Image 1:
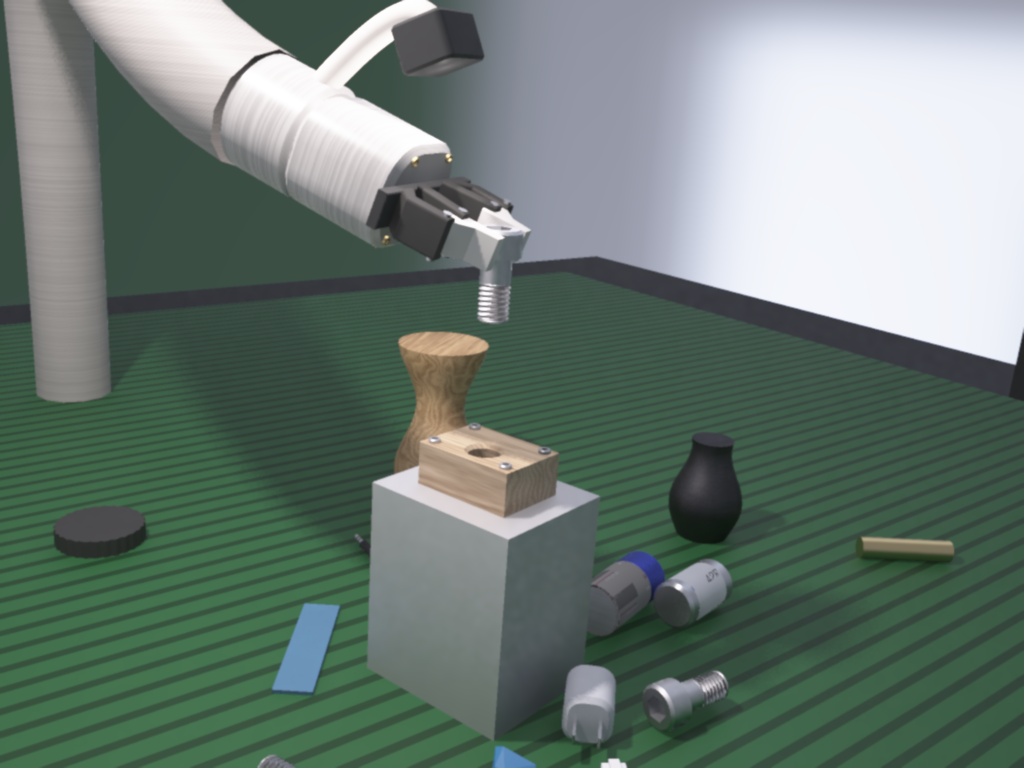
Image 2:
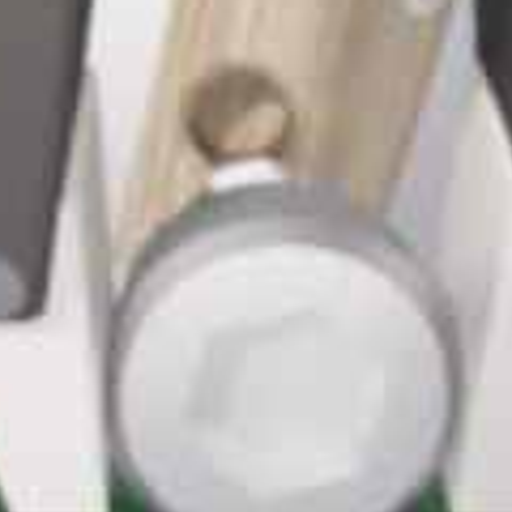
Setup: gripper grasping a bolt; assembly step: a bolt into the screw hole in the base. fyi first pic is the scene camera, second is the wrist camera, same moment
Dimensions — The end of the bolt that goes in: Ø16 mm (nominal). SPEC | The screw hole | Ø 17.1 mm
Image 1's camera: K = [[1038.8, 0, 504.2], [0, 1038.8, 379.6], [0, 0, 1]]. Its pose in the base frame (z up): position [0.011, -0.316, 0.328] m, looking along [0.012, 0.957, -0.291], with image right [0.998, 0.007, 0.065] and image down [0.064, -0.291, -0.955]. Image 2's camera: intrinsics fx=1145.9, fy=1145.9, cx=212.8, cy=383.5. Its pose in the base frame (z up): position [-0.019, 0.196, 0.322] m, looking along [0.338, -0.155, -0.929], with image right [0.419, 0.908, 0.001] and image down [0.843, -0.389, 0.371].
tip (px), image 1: [492, 320]
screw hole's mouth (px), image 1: [484, 450]
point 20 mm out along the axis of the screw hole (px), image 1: [486, 414]
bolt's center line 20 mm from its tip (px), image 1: [495, 280]
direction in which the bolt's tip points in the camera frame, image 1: [-0.06, 0.96, 0.29]
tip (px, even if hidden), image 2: [257, 233]
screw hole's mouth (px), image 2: [241, 125]
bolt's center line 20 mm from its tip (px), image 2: [266, 290]
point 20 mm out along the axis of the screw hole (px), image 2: [244, 147]
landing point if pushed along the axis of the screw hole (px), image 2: [241, 125]
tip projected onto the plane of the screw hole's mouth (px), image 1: [484, 450]
